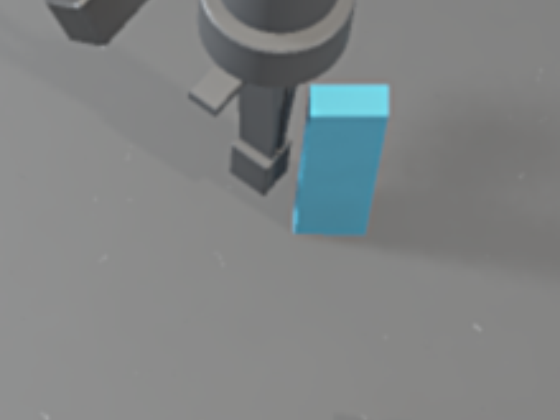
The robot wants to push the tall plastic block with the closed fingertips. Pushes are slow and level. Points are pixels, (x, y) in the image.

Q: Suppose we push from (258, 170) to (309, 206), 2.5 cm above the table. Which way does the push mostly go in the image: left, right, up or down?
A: right

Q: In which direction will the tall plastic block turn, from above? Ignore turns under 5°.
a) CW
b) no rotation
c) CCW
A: c
